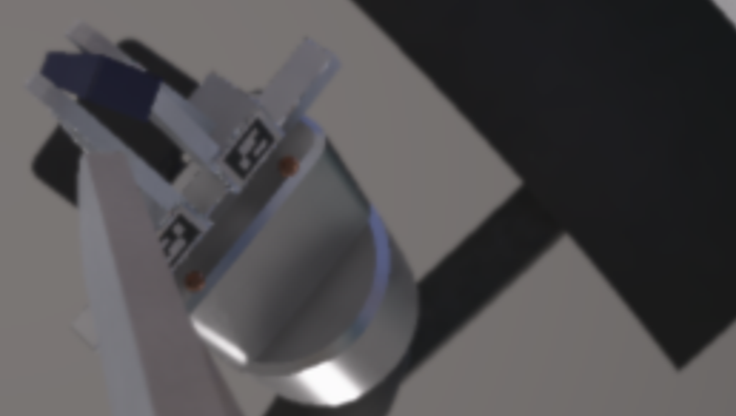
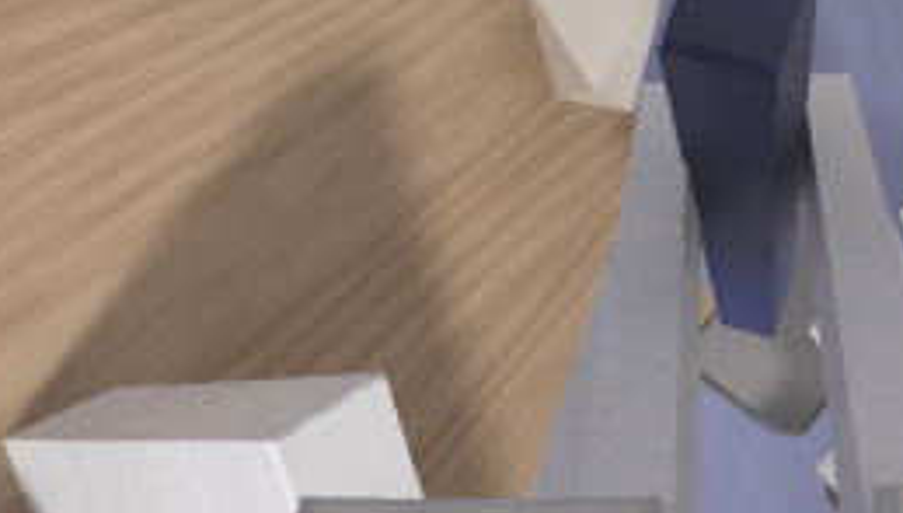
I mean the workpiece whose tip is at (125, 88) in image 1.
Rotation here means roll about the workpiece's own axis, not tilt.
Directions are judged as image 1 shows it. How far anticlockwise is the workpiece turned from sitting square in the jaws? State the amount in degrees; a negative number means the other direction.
19

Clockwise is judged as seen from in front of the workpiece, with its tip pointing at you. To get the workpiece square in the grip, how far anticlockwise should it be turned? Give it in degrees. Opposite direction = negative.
-19

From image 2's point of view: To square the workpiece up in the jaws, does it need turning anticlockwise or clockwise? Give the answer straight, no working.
Anticlockwise

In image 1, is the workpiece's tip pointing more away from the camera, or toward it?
Toward
